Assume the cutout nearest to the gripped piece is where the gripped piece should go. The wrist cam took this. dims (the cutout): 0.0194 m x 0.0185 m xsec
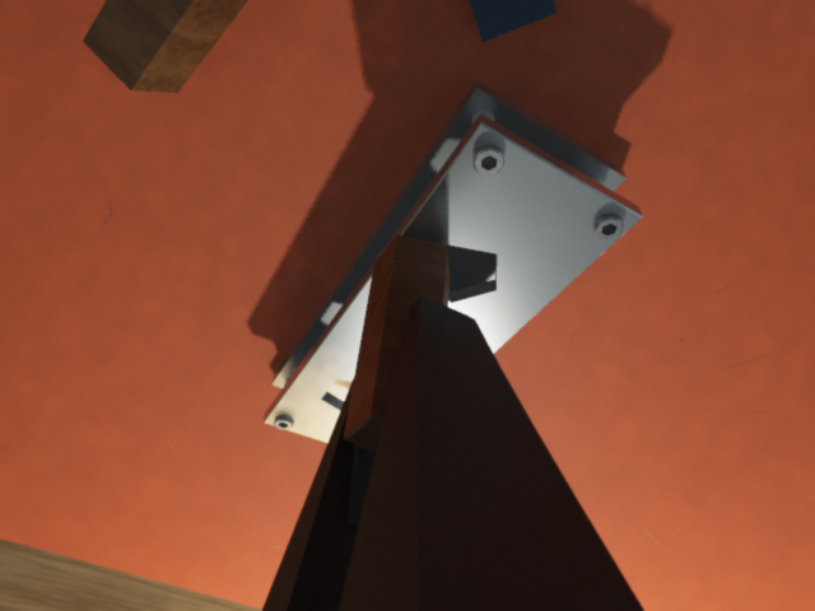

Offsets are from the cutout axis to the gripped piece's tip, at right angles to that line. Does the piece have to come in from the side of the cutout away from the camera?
No
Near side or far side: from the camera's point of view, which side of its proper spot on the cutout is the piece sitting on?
Near side
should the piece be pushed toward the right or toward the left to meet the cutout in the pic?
toward the right
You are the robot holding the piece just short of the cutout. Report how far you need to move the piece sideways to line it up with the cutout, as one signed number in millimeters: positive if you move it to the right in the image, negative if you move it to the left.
+11.4 mm
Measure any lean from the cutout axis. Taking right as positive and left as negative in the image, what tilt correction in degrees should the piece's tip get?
-4.0°
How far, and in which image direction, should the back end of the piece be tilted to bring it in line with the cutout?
4.0° to the right
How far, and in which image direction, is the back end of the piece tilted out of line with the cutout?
4.0° to the left
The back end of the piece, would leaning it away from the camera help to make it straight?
No
